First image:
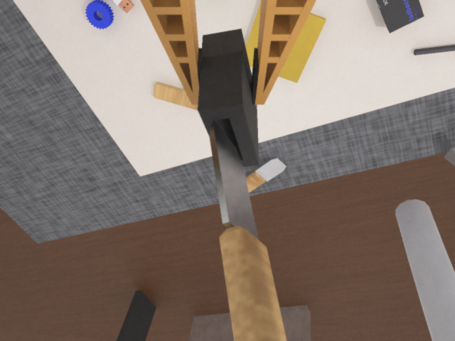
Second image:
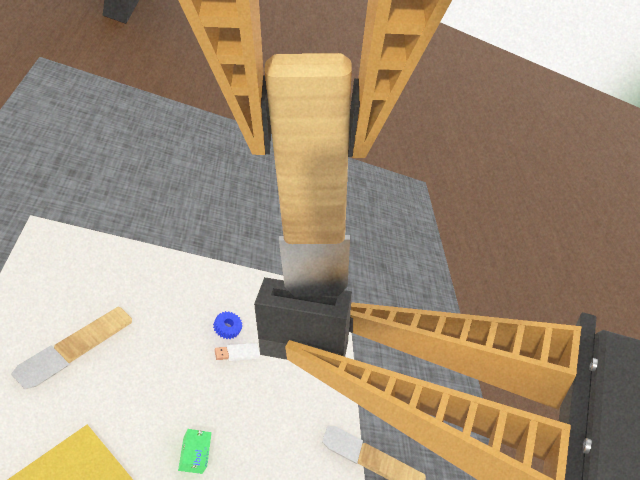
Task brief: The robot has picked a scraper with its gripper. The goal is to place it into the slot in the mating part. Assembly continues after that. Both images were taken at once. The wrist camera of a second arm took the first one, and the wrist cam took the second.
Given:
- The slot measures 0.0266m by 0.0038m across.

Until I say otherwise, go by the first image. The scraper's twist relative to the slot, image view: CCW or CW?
CCW
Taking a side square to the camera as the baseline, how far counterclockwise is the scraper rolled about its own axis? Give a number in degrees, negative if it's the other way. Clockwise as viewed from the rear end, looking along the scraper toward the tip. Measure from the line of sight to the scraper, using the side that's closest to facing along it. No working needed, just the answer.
18
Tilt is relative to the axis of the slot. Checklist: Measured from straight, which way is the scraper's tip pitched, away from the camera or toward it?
The tip is pitched 3° away from the camera.
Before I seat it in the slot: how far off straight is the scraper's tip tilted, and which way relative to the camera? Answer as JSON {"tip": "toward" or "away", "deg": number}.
{"tip": "away", "deg": 3}
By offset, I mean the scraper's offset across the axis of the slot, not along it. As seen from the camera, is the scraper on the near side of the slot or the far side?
near
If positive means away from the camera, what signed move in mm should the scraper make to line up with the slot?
+4.5 mm
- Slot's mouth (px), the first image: (231, 141)
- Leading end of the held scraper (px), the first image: (224, 135)
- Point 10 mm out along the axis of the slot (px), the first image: (231, 165)
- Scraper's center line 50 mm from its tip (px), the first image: (250, 275)
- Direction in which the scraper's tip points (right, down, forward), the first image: [-0.15, -0.83, 0.54]
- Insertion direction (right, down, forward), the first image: [0.01, -0.86, 0.51]
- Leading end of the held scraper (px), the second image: (316, 295)
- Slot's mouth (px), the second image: (303, 296)
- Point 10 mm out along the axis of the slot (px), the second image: (303, 280)
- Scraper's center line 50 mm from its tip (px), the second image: (313, 216)
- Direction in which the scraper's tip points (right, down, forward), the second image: [0.01, 0.60, 0.80]
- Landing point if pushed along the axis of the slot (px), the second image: (316, 295)
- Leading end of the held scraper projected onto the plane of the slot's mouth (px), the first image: (224, 134)
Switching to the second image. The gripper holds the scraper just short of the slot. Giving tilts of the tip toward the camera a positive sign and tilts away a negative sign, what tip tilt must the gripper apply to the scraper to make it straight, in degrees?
+9°
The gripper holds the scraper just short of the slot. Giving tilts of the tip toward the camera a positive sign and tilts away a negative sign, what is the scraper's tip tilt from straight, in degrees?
-9°
